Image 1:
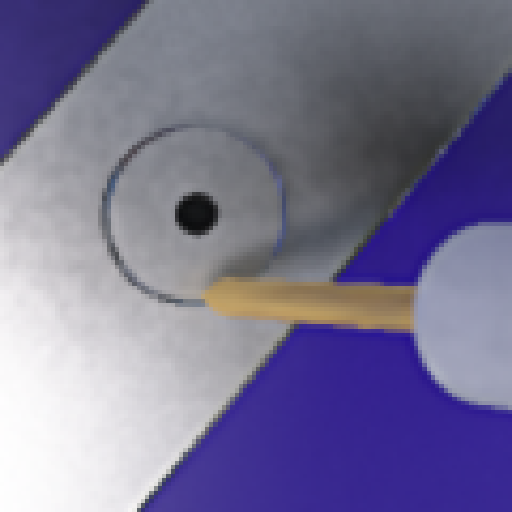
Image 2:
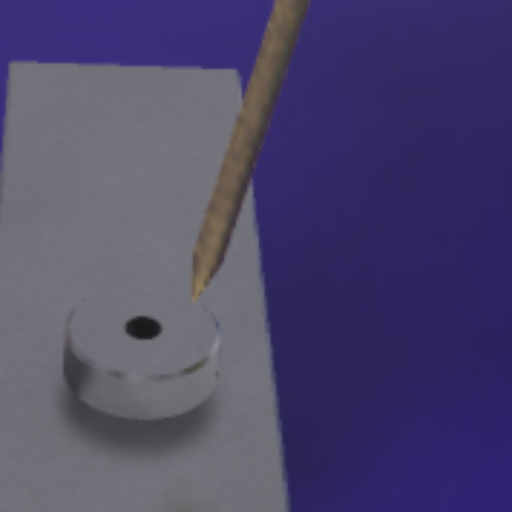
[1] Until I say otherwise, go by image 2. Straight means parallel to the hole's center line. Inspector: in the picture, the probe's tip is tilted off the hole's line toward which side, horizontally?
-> Left
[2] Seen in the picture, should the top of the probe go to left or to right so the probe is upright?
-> left
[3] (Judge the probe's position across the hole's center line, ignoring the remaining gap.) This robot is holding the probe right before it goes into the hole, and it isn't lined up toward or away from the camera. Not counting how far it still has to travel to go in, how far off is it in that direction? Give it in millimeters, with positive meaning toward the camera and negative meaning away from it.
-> +4.4 mm
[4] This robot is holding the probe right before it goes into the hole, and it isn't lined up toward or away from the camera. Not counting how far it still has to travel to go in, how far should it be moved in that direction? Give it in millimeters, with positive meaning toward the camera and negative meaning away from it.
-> -4.4 mm
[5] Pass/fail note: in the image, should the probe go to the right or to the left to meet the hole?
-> To the left
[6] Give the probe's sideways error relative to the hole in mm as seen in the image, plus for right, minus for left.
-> +4.3 mm
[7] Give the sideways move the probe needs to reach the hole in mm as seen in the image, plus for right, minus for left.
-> -4.3 mm
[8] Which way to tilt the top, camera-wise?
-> Toward the camera.
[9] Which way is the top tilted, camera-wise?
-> Away from the camera.
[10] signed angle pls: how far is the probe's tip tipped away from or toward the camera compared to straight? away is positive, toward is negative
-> -13°
